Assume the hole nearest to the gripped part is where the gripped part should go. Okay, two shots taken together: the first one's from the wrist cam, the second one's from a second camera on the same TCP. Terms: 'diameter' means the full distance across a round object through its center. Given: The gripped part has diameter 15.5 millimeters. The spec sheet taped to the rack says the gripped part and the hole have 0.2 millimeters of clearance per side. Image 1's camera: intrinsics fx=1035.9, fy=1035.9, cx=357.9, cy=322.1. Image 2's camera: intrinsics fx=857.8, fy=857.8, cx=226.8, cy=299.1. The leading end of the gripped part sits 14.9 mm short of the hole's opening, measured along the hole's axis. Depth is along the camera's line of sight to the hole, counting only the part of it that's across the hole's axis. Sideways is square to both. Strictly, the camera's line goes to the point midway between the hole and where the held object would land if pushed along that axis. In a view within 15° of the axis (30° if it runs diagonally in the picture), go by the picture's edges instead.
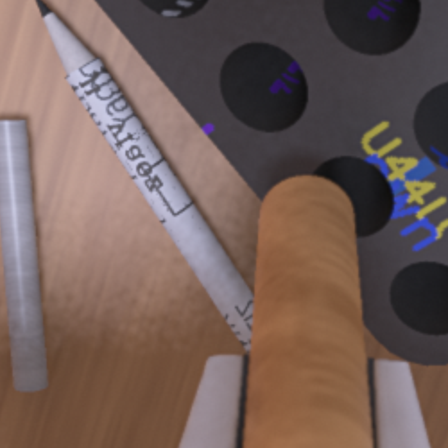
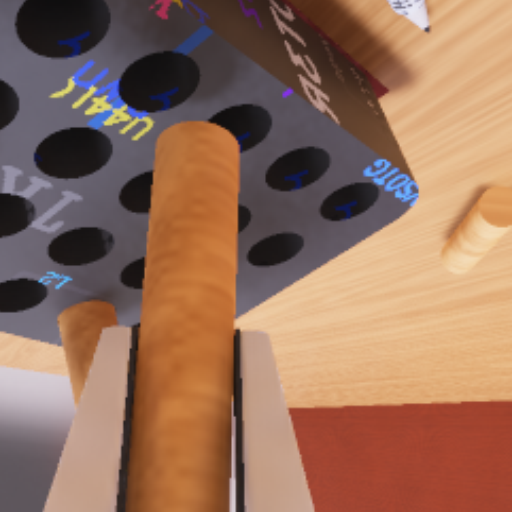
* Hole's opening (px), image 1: (350, 197)
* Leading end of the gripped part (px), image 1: (306, 218)
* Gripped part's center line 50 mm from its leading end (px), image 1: (308, 414)
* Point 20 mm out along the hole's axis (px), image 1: (319, 251)
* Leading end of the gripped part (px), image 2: (197, 149)
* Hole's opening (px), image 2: (159, 83)
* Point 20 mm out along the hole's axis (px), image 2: (184, 164)
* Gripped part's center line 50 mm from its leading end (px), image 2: (183, 397)
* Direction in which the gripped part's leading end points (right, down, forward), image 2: [0.03, -0.86, 0.50]
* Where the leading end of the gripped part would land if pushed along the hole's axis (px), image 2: (178, 90)
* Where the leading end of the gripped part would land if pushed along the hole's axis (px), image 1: (331, 180)

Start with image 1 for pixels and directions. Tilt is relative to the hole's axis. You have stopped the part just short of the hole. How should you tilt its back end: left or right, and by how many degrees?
Left, 16°

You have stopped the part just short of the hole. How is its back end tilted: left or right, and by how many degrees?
Right, 16°

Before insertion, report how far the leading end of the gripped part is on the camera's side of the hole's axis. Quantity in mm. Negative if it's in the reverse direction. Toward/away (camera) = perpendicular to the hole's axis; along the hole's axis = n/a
0.9

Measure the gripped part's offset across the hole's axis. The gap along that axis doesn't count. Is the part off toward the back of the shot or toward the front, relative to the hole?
Toward the front

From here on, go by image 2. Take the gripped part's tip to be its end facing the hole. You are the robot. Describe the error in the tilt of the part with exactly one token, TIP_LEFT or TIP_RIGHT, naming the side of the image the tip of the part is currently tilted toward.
TIP_RIGHT

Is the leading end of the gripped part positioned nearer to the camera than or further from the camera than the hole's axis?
Further

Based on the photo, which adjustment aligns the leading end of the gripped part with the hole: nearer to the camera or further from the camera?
Nearer
